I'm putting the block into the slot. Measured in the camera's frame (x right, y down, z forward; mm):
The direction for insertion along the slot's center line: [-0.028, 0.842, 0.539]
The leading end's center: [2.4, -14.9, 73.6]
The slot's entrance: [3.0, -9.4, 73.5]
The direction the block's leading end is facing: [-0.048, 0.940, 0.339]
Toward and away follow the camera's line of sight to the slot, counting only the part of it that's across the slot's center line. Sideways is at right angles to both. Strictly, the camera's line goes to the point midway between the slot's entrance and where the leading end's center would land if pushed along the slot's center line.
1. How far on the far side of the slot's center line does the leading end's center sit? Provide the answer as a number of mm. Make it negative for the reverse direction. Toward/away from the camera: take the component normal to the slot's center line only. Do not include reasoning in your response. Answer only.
3
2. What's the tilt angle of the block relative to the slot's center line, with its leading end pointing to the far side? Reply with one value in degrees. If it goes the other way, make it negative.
-13
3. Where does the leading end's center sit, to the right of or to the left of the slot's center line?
left
